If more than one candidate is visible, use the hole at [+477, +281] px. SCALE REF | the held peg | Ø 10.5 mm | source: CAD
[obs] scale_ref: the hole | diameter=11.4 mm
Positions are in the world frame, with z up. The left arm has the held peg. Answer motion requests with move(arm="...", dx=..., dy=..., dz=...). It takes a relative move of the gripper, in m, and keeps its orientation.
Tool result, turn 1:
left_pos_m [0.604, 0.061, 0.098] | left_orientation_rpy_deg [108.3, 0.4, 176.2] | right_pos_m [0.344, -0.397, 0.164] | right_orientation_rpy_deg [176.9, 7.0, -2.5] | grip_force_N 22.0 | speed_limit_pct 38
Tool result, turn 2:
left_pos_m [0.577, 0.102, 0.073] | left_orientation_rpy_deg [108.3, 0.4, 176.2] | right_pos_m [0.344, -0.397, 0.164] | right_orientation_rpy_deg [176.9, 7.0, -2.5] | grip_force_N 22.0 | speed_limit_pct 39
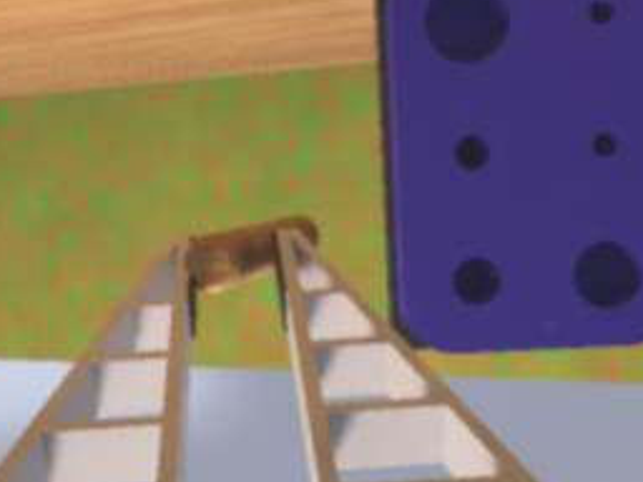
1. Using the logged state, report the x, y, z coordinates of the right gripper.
[0.344, -0.397, 0.164]

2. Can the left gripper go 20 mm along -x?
move(arm="left", dx=-0.020, dy=0.000, dz=0.000)

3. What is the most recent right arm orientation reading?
[176.9, 7.0, -2.5]
